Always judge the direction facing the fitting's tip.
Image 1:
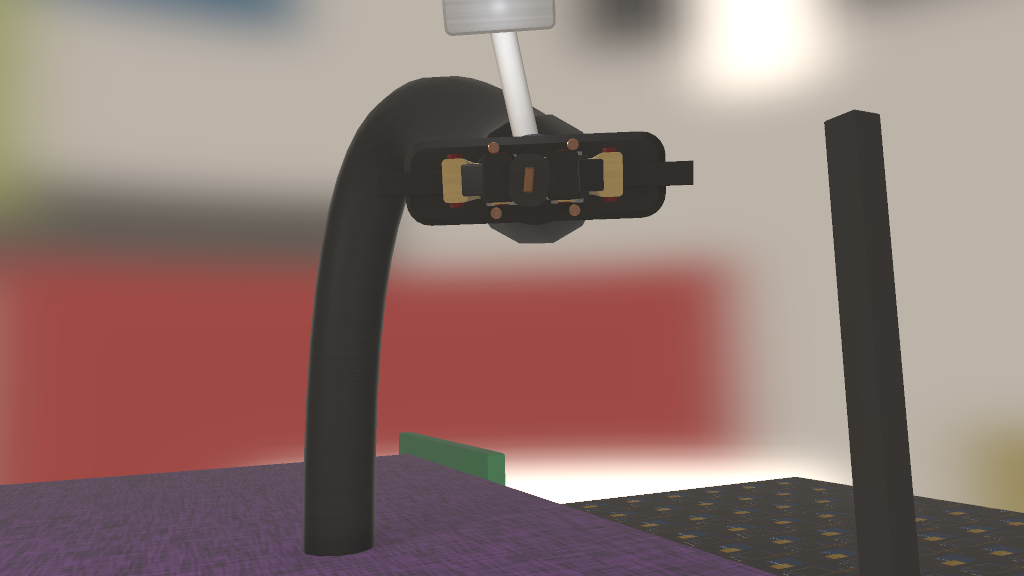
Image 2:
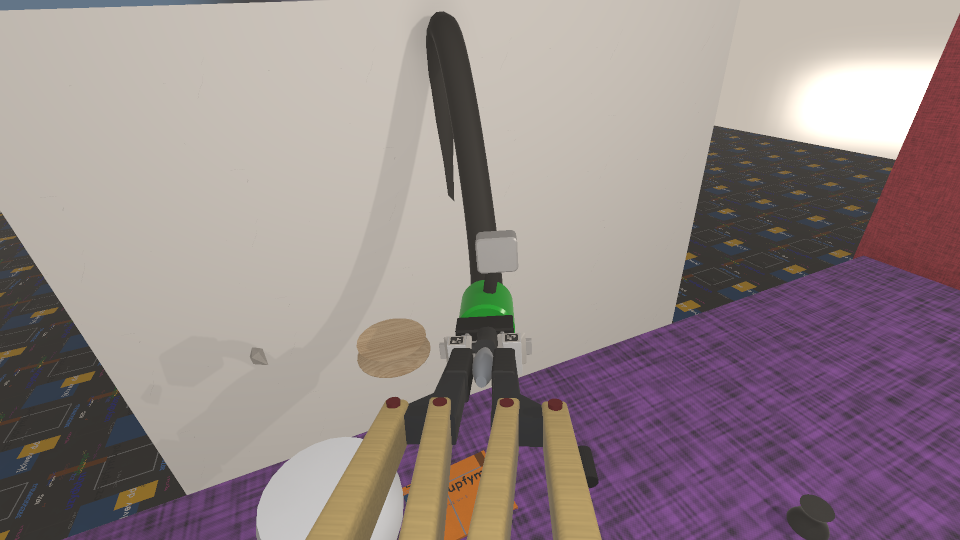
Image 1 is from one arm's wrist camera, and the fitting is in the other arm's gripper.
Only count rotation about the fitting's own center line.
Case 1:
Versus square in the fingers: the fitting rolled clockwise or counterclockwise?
clockwise
